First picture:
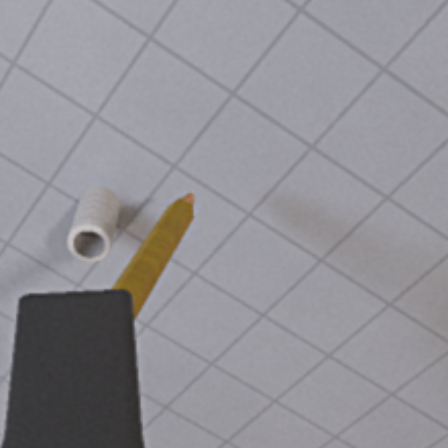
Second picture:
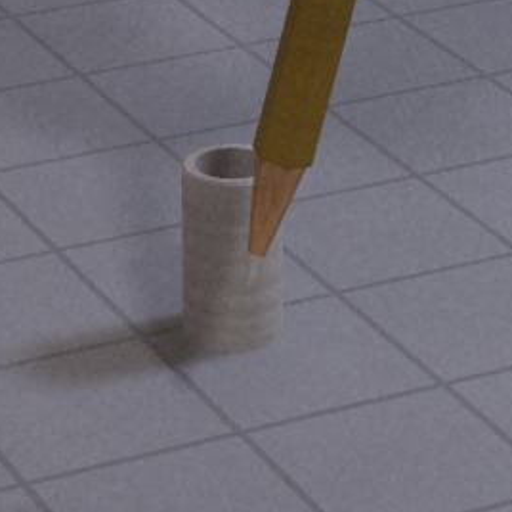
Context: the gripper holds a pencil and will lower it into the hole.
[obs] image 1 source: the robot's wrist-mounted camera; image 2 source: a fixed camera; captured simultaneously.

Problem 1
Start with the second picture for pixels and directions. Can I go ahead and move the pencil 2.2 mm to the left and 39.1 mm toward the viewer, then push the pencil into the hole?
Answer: No. That move goes the wrong way. Tilt the pencil's back end 13.7° to the left and 4.1° toward the viewer, pivoting on its leading end. Shift the pencil 2.2 mm to the left and 39.1 mm away from the viewer. Then slide it straight in.
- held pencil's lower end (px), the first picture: [193, 191]
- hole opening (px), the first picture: [89, 244]
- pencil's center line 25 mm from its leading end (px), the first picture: [175, 220]
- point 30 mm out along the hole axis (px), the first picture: [74, 300]
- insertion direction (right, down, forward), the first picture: [0.15, -0.55, 0.82]
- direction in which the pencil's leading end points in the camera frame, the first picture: [0.33, -0.38, 0.87]
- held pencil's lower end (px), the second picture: [248, 284]
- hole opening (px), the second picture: [232, 163]
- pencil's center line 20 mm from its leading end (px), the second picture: [285, 142]
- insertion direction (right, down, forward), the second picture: [0.02, 0.93, 0.36]
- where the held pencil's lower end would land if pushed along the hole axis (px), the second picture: [248, 285]
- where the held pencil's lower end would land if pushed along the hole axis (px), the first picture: [193, 191]
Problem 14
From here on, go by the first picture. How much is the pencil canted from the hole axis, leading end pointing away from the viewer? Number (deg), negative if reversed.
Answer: 8.5
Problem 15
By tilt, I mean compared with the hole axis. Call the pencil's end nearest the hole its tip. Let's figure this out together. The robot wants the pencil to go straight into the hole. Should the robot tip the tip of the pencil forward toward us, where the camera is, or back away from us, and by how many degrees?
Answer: Forward toward us, 8.5 degrees.
